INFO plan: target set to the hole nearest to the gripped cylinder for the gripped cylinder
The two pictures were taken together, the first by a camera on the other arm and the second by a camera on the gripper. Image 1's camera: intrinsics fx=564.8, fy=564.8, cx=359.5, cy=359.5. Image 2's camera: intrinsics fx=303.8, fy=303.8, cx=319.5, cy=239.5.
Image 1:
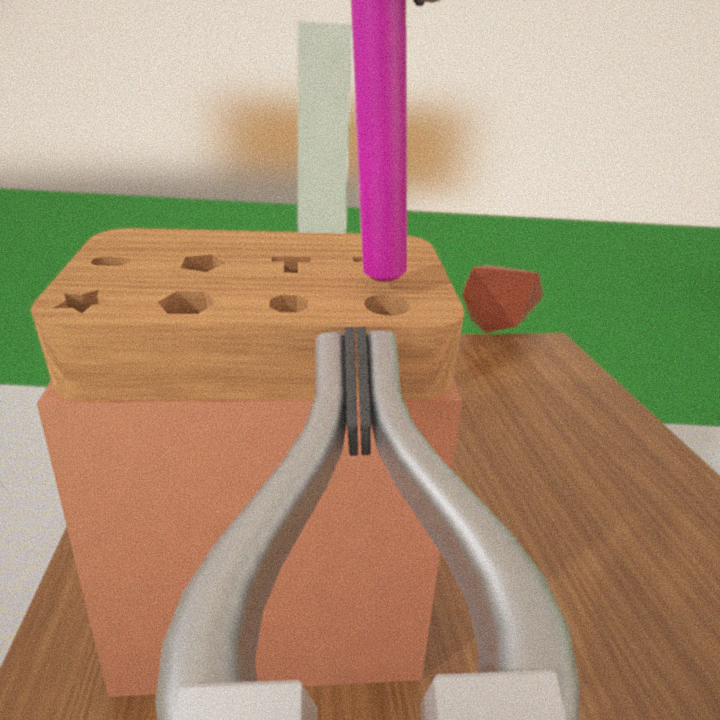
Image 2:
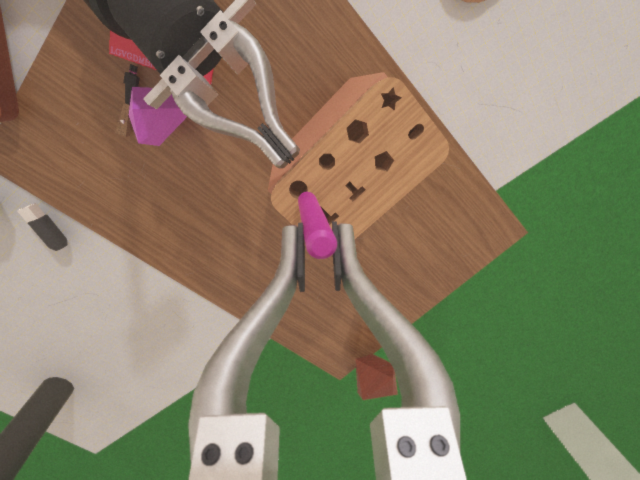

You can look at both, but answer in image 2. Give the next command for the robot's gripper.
Tilt the gripped cylinder's rear end 5° to the left and 3° toward the bottom of the picture, pivoting on its tip. Move the gripped cylinder 5.6 mm to the left and 5.9 mm toward the top of the picture. Then slide it straight in.
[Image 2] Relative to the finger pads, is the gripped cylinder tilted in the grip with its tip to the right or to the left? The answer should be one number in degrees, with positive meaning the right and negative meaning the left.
-5
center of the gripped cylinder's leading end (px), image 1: (385, 276)
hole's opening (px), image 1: (387, 304)
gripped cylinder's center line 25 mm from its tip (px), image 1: (382, 182)
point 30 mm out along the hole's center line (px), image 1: (397, 190)
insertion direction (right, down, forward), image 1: [-0.05, 0.84, 0.54]
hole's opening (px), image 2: (298, 189)
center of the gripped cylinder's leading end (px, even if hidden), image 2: (307, 200)
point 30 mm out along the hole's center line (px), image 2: (295, 201)
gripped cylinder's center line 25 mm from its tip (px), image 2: (309, 209)
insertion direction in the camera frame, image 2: [-0.02, -0.37, 0.93]
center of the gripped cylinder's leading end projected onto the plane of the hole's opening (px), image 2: (307, 198)
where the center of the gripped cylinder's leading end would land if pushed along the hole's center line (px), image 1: (383, 290)
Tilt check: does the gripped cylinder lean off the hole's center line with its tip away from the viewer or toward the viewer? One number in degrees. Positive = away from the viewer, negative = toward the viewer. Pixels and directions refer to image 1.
0
